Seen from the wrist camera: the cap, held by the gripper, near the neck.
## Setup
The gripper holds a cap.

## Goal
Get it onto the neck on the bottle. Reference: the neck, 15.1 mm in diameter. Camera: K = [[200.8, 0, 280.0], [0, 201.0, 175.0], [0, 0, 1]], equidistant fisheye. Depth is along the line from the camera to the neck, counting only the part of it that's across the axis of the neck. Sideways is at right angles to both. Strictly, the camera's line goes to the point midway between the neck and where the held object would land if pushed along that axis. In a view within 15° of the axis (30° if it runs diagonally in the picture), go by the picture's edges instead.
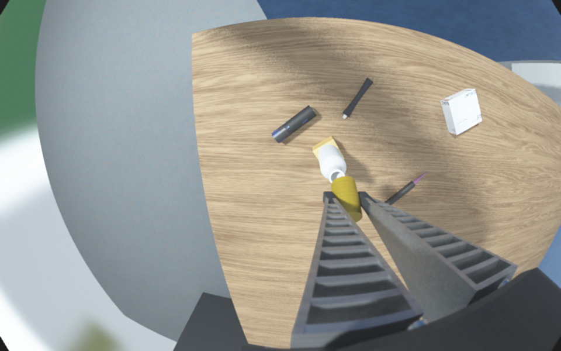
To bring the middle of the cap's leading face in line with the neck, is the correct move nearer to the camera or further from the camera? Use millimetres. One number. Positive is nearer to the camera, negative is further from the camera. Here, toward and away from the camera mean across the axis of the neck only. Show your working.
Leading end at (343, 183), neck at (336, 177)
Gap along the axis ≈ 32.8 mm
Pushed straight on, it lands at (337, 169)
Its miss has a component of 7.1 px nearer to the camera
Scale that way ≈ 1.0 px/mm
Offset = 7.1 / 1.0 = 7.1 mm
=> -7.1
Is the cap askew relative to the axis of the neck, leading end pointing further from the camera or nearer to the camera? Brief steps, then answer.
Leading end at (343, 183)
20 mm back along its center line: (347, 205)
If it were straight, that would be at (347, 195)
The difference has a component of 12.0 px further from the camera
At about 1.23 px/mm, that's 12.0 / 1.23 = 9.8 mm
Its back end leans asin(9.8 / 20) = 29° that way, so its leading end points nearer to the camera
=> nearer
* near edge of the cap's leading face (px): (339, 176)
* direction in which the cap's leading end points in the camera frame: [0.03, -0.78, 0.63]
